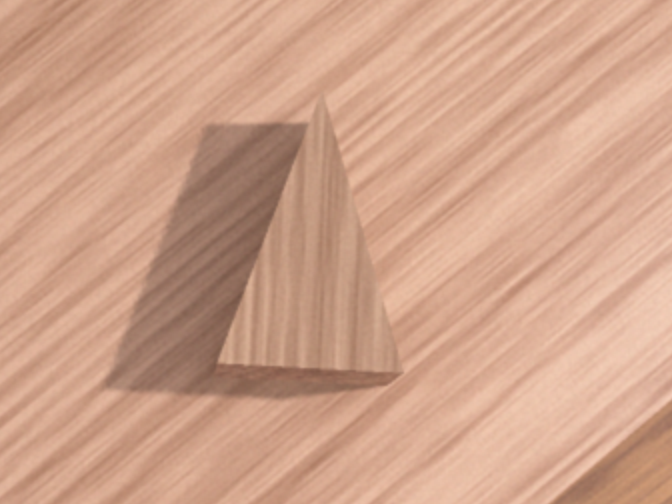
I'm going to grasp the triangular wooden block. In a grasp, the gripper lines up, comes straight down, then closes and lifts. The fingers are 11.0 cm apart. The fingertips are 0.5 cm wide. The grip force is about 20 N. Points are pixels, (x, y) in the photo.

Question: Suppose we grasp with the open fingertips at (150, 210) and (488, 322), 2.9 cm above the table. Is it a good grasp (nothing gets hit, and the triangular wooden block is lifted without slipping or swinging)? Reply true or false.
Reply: true
